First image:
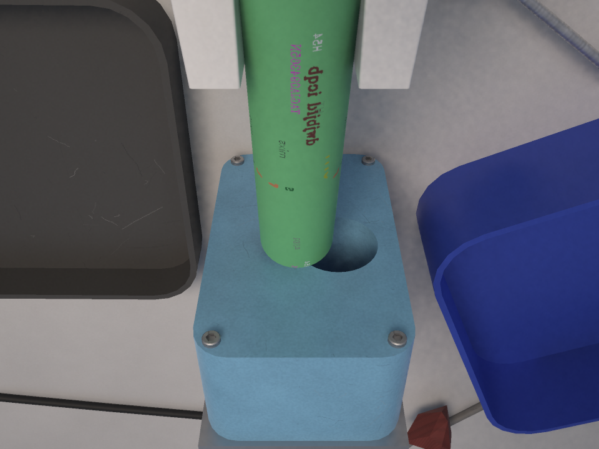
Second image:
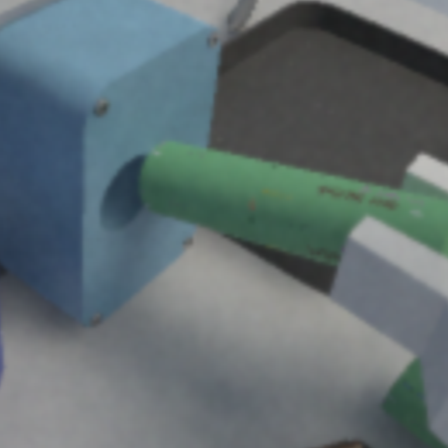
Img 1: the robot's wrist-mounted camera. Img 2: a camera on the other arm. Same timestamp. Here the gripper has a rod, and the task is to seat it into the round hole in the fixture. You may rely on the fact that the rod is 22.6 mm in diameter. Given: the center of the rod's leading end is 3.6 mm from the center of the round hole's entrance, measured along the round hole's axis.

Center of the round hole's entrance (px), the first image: (336, 243)
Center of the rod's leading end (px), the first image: (296, 235)
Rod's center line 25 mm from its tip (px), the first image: (297, 188)
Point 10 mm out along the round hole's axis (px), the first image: (337, 218)
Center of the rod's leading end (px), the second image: (164, 177)
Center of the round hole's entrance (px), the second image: (128, 193)
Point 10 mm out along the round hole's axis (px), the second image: (154, 209)
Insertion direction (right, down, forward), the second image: [-0.76, -0.42, 0.49]
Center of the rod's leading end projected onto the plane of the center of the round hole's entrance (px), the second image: (155, 172)
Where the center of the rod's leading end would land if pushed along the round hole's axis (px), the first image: (296, 244)

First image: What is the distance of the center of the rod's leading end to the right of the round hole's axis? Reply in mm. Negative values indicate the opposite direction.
-12.5

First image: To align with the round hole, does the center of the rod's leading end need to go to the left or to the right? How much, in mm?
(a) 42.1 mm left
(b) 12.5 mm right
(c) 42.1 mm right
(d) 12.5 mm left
b

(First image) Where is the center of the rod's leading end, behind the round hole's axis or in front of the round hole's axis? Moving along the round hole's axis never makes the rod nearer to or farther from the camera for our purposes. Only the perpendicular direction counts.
In front

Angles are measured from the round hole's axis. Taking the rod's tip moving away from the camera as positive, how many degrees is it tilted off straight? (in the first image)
18°

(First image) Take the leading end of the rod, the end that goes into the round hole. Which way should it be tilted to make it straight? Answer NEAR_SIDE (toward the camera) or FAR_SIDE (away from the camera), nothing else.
NEAR_SIDE
